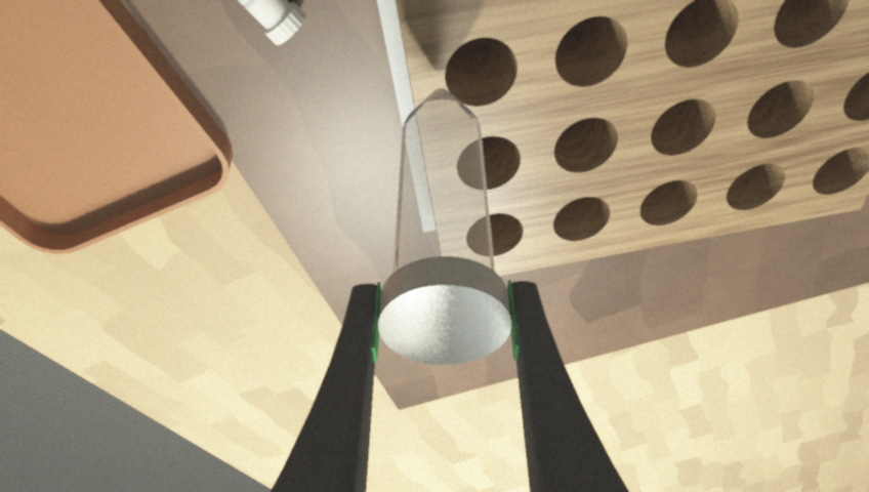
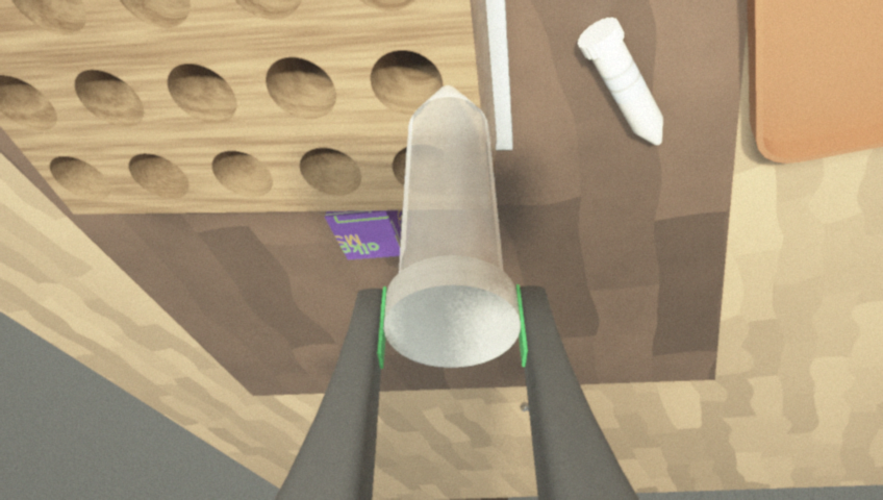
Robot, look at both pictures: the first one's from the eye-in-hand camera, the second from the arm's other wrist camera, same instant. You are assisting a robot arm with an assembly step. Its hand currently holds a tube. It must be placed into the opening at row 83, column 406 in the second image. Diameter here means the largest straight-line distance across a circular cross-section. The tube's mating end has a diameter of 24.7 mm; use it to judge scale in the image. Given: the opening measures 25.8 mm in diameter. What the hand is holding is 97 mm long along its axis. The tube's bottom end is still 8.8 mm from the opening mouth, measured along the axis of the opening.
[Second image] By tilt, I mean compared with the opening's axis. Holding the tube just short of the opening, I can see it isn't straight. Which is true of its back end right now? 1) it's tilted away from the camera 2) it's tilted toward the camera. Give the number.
2
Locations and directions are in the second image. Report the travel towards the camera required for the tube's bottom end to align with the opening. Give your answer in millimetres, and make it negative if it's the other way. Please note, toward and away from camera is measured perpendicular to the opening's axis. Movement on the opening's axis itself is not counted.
-6
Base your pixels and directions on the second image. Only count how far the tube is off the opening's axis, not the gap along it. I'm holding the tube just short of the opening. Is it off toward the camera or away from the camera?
It's off toward the camera.
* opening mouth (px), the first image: (481, 73)
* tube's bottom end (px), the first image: (440, 96)
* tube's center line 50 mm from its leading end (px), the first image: (442, 192)
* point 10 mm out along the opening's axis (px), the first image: (486, 87)
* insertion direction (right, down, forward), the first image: [-0.12, -0.68, 0.73]
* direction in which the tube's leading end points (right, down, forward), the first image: [0.00, -0.72, 0.70]
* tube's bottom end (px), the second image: (447, 93)
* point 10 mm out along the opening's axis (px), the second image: (401, 100)
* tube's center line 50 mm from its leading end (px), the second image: (449, 191)
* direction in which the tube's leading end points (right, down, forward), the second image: [0.00, -0.72, 0.70]
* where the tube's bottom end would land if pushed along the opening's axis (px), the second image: (450, 79)
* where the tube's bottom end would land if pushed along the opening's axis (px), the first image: (437, 83)
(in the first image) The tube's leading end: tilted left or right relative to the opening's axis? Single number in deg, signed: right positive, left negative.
7
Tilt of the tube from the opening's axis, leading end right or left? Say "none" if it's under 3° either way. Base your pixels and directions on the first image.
right
